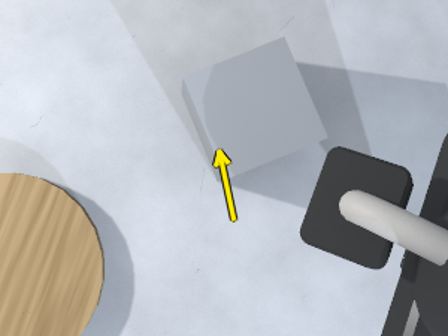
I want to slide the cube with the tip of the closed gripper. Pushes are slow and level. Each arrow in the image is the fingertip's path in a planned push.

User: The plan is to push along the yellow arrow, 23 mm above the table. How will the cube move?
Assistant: It slides, and turns clockwise by about 30° (seen from above).
